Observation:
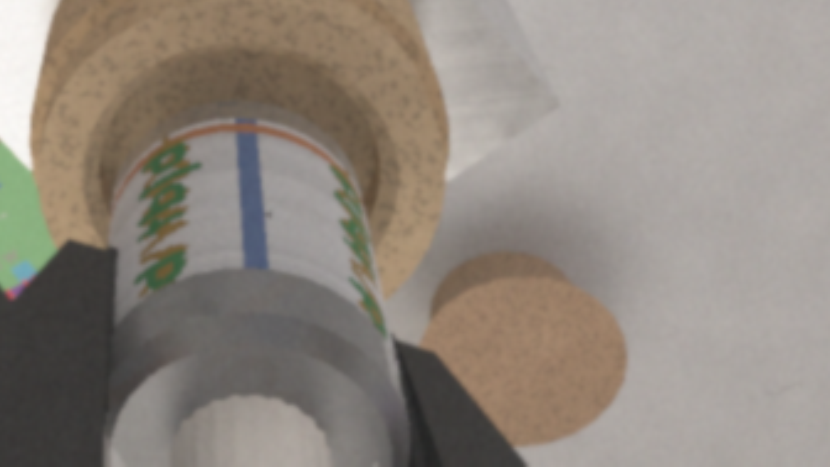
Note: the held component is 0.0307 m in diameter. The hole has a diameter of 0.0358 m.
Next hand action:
It's lined up and straight, so guide it straight in.
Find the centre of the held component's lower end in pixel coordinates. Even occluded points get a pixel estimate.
(235,200)
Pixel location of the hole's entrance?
(239,183)
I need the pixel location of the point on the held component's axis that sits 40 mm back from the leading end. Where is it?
(249,446)
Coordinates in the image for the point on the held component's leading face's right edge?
(343,196)
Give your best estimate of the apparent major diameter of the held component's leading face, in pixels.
213 px
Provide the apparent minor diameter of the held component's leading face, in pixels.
182 px
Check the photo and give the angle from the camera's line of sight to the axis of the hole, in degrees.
34.2 deg
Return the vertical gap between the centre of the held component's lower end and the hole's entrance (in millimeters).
1.7 mm
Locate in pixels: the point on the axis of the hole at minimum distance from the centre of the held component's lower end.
(239,191)
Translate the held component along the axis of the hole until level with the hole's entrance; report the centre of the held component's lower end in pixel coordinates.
(235,191)
